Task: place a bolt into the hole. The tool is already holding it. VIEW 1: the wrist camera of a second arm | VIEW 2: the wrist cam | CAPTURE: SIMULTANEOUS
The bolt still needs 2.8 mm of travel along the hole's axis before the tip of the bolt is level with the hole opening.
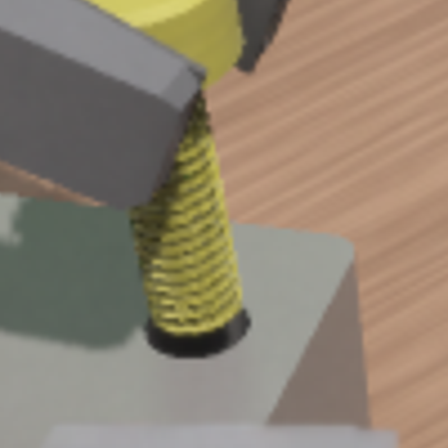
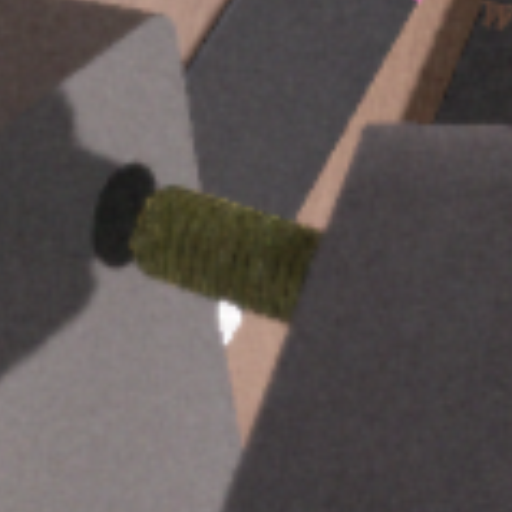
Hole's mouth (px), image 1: (197, 326)
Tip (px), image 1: (196, 307)
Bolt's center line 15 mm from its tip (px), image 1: (165, 150)
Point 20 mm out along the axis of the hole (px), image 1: (167, 119)
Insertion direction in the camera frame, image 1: [0.10, 0.67, 0.74]
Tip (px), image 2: (161, 230)
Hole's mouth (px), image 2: (126, 215)
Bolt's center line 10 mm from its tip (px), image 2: (259, 263)
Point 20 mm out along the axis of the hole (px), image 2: (337, 275)
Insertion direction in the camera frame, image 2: [-0.90, -0.23, 0.38]
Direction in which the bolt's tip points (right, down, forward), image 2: [-0.87, -0.25, 0.42]
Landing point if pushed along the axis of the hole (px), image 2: (133, 222)
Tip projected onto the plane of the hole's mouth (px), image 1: (200, 335)

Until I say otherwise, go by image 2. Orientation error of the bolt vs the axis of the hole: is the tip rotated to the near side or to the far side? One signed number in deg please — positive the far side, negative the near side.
3

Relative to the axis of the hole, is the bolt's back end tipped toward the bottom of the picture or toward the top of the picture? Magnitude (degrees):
2 degrees down

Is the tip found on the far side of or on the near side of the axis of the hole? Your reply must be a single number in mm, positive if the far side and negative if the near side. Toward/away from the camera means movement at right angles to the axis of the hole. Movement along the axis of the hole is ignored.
1.3

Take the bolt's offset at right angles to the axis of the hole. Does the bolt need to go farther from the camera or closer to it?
Closer to the camera, by 1.3 mm.
